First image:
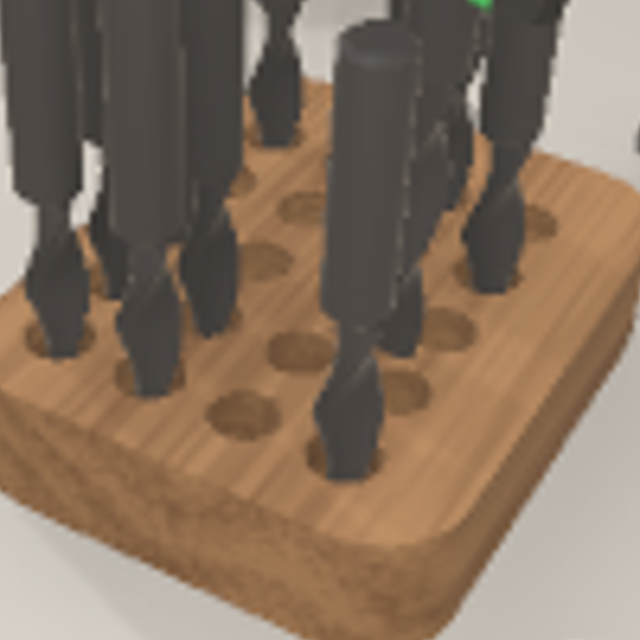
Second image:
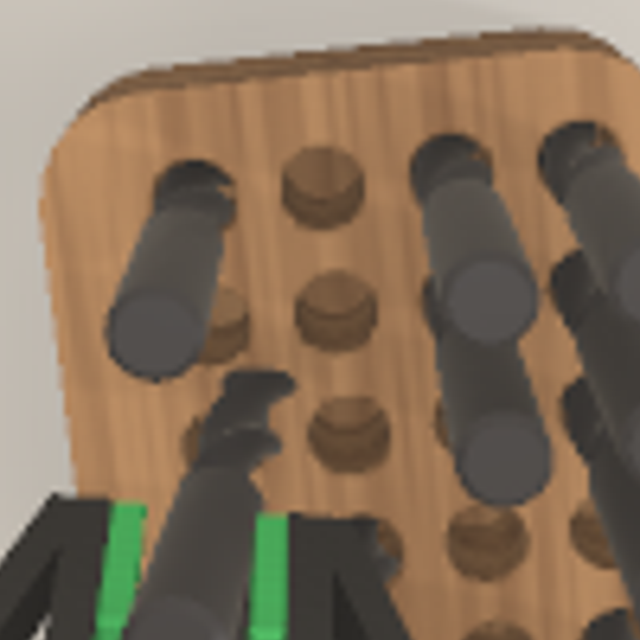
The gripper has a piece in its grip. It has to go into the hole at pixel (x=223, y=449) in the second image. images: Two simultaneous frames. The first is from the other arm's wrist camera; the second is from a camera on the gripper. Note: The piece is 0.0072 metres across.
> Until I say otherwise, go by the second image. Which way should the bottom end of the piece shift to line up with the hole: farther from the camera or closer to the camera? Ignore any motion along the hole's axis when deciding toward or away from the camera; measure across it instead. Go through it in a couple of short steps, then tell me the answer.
The second image: leading end at [259, 384], hole at [223, 449]
The first image: leading end at [386, 342], hole at [443, 327]
Let g be the gap along the axis, d the offset away from the second image's camera, and s the offset to the right in the second image
s ≈ 2.6 mm
In the second image it looks -6.5 mm out along the axis: 0.31 g + 0.95 d - 0.02 s = -6.5
In the first image it looks -2.4 mm out along the axis: 0.77 g + 0.53 d + 0.36 s = -2.4
Solving: g = 0.4 mm, d = -6.9 mm
Final answer: Farther
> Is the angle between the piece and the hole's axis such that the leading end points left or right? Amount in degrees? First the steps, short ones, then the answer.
Leading end at [259, 384]
50 mm back along its center line: [198, 573]
If it were straight, that would be at [238, 577]
The difference has a component of 40.3 px left
At about 14.04 px/mm, that's 40.3 / 14.04 = 2.9 mm
Its back end leans asin(2.9 / 50) = 3° that way, so its leading end points right
Final answer: Right, 3°
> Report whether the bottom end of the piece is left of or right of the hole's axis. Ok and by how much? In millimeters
Right, 2.6 mm
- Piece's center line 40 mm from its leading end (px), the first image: [439, 29]
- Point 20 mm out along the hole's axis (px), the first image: [463, 180]
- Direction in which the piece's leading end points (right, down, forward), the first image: [-0.07, 0.71, 0.70]
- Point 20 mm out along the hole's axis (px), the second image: [212, 520]
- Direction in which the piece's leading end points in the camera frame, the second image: [0.06, -0.18, 0.98]
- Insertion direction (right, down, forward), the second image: [0.00, -0.19, 0.98]
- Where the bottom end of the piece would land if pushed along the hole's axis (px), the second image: [259, 383]
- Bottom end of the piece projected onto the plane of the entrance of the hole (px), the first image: [386, 344]
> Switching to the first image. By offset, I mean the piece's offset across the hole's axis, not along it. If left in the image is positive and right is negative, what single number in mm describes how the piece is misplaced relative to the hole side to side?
+6.1 mm
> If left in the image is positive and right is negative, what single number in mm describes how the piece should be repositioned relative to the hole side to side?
-6.1 mm
